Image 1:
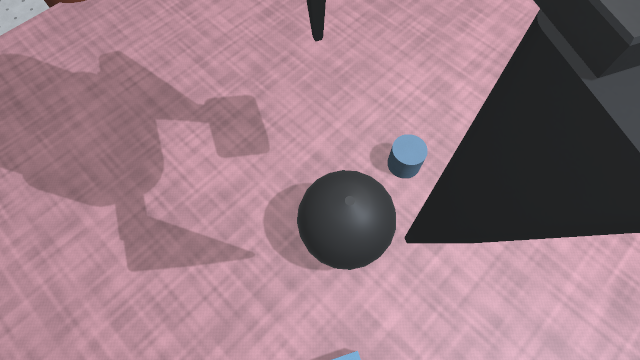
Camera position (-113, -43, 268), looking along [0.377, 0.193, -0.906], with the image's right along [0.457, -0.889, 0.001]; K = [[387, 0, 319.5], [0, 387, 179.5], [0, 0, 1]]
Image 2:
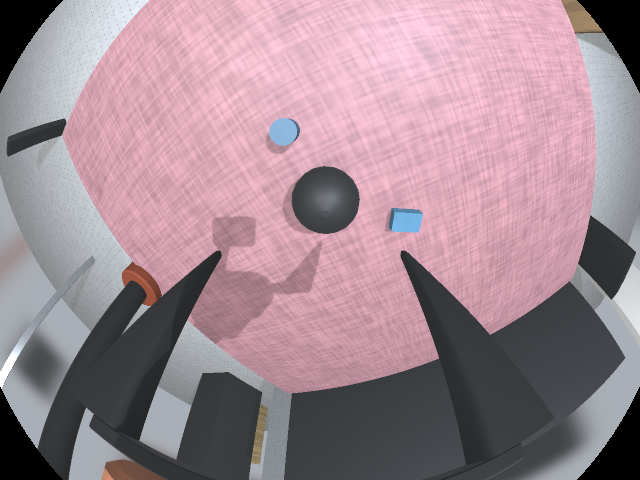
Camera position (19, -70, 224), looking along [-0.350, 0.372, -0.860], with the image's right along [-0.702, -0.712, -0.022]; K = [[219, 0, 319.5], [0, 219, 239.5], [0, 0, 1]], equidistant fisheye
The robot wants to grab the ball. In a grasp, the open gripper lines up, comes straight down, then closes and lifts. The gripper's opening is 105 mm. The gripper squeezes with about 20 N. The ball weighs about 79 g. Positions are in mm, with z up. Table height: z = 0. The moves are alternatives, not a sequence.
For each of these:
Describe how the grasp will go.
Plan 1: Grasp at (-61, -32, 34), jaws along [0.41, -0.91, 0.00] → A finger catches its edge, and pushes it aside.
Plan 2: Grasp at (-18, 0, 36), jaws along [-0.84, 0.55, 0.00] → It slips out as the fingers close.
